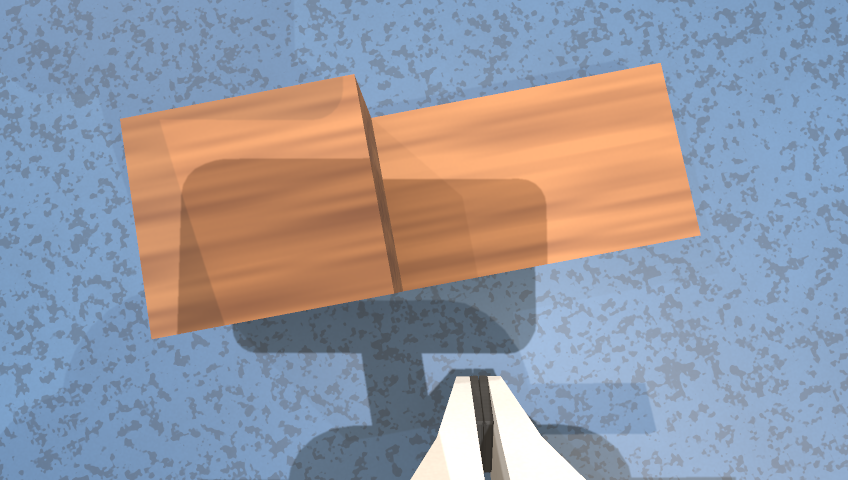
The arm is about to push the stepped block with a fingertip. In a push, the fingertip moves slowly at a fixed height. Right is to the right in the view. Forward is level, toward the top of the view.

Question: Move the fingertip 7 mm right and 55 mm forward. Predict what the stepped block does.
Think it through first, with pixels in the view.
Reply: The push goes from (477, 399) to (502, 182).
In the view, it goes mostly up.
The center of mass is at (368, 204). Projected to the push's height, it's at (373, 210).
The push's line passes right of the center of mass.
Pushing up, right of the center of mass, turns it counterclockwise.
Answer: It slides, and turns counterclockwise by about 30° (seen from above).
